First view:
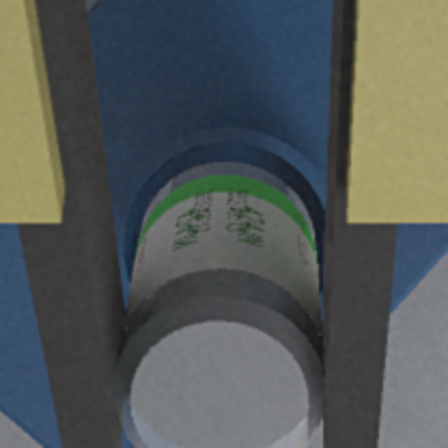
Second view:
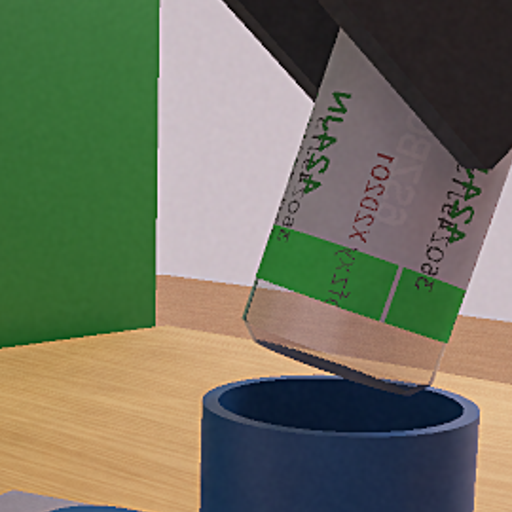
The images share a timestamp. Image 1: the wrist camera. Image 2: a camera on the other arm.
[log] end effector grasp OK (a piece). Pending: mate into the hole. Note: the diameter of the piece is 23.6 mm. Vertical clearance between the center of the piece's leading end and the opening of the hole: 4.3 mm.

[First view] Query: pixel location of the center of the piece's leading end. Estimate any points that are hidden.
(227, 241)

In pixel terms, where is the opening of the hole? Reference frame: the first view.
(227, 249)

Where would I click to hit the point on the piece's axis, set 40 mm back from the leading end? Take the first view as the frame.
(221, 373)

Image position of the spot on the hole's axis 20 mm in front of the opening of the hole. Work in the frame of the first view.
(222, 260)

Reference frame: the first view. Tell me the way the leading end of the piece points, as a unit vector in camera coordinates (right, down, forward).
[-0.01, -0.52, 0.85]

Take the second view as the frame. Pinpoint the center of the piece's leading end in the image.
(331, 366)

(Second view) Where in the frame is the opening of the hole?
(340, 402)

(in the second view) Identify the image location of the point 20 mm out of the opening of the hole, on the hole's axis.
(348, 232)

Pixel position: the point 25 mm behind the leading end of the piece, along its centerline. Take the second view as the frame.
(402, 163)

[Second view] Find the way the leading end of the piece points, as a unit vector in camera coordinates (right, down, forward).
[-0.33, 0.94, 0.07]

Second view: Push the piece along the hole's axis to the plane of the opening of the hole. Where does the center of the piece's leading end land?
(330, 402)

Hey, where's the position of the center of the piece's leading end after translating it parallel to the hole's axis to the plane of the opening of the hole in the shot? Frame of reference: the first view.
(228, 239)

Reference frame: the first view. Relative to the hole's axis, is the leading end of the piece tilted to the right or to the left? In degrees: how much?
left, 1 degree

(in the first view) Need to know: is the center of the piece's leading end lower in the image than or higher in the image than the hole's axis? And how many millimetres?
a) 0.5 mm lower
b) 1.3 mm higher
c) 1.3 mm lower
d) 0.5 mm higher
b

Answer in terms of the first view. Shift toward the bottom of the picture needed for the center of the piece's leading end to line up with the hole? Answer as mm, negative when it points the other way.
1.3

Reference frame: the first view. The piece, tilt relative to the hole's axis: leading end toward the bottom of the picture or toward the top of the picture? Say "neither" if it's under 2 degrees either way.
up

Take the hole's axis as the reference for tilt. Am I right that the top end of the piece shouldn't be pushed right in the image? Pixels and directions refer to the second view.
Yes

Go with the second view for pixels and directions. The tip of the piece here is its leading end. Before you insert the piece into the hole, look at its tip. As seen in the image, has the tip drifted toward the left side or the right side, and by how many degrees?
The left side, 17 degrees
